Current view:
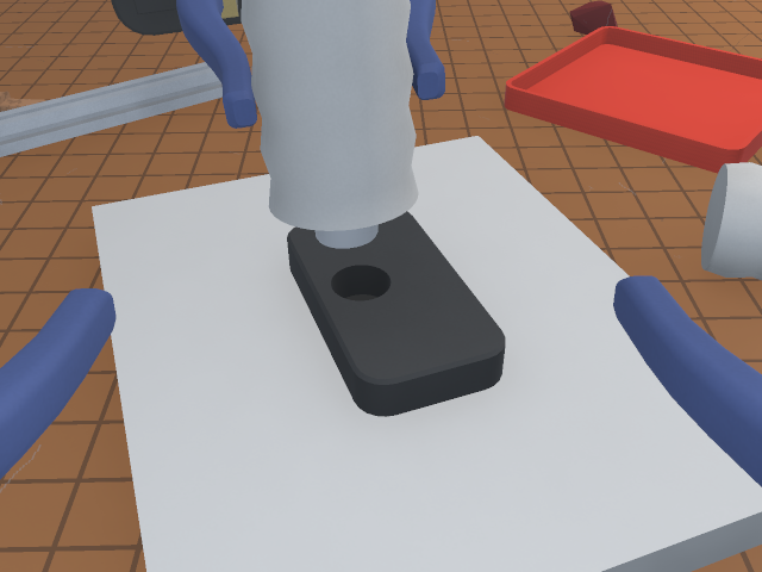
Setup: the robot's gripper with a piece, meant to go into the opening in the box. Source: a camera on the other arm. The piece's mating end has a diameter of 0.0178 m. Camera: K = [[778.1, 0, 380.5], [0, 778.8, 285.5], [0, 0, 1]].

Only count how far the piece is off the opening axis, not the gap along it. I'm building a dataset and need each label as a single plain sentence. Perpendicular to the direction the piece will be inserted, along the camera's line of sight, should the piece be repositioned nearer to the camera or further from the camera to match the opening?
It should be repositioned further from the camera.
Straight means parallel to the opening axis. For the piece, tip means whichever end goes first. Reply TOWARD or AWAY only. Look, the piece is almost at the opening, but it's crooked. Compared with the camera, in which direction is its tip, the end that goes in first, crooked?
TOWARD
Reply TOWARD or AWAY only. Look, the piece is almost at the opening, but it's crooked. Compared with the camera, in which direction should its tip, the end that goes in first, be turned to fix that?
AWAY
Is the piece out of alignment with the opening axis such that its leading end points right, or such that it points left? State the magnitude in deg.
Right, 3°
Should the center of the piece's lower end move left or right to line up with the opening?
Right
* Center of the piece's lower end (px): (347, 234)
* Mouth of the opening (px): (360, 282)
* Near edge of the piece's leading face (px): (347, 248)
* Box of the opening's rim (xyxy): [330, 264, 390, 300]
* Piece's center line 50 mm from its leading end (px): (330, 56)
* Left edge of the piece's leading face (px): (317, 236)
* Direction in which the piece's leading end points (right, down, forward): [0.06, 0.86, 0.51]
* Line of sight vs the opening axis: 53°
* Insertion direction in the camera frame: [0.01, 0.80, 0.60]
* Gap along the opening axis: 20.2 mm
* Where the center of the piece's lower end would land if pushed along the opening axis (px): (349, 291)
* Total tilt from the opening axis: 7°
